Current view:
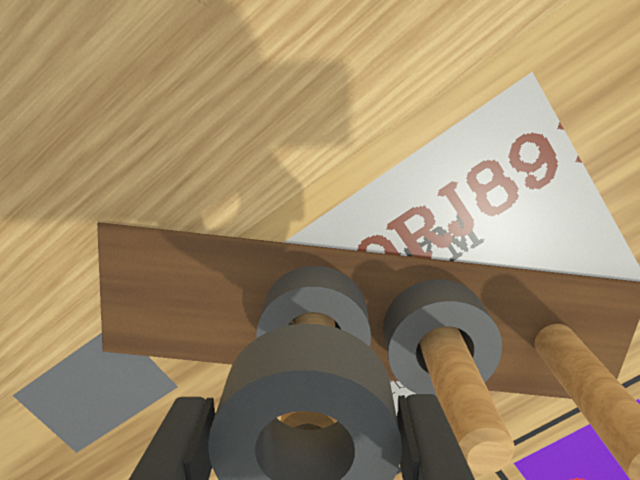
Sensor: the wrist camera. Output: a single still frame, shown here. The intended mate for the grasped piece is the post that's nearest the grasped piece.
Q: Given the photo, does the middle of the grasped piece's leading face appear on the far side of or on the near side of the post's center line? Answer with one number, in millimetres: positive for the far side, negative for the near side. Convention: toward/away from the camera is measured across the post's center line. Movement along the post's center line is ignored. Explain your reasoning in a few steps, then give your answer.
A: Leading end at (308, 395), post at (307, 440)
Gap along the axis ≈ 1.0 mm
Pushed straight on, it lands at (308, 392)
Its miss has a component of 48.4 px to the near side
Scale that way ≈ 3.97 px/mm
Offset = 48.4 / 3.97 = 12.2 mm
=> -12.2
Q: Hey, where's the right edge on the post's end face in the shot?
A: (328, 441)
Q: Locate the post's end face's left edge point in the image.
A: (287, 439)
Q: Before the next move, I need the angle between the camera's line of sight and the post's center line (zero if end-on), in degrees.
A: 43°
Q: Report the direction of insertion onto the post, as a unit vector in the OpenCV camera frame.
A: [0.00, -0.33, 0.95]
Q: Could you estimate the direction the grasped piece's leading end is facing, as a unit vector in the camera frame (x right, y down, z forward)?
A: [0.00, -0.33, 0.95]
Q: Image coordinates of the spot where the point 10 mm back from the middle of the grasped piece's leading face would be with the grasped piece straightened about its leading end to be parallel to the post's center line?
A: (306, 431)
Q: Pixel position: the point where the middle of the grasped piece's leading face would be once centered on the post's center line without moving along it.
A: (307, 444)
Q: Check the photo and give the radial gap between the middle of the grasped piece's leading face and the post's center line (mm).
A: 12.2 mm
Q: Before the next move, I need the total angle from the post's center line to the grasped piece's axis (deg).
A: 0°
